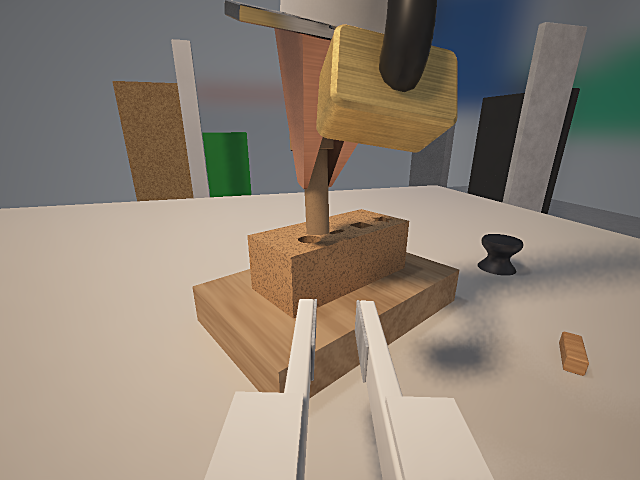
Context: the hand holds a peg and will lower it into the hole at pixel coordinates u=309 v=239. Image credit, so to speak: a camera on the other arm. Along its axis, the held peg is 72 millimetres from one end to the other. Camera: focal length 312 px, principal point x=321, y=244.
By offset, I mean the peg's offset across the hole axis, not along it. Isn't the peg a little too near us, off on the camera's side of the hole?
Yes

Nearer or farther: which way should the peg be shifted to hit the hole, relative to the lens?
Farther

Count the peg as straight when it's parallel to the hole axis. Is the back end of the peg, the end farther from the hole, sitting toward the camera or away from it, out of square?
Away from it

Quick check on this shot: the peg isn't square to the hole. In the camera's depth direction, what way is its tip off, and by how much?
Toward the camera, 6°

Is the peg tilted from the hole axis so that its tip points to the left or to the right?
Right
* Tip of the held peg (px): x=318, y=232
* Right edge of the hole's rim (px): x=321, y=239
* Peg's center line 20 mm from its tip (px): x=316, y=204
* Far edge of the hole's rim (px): x=309, y=235
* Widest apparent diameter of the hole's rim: 23 px
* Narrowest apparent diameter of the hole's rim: 8 px
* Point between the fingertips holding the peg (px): x=314, y=185
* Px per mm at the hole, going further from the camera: 0.4
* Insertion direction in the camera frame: [0.00, 0.94, 0.35]
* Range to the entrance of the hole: 23.7 cm
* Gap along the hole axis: 0.91 cm
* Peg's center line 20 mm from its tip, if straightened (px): x=317, y=205
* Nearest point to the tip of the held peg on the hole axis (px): x=309, y=227
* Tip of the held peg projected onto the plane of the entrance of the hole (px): x=318, y=244
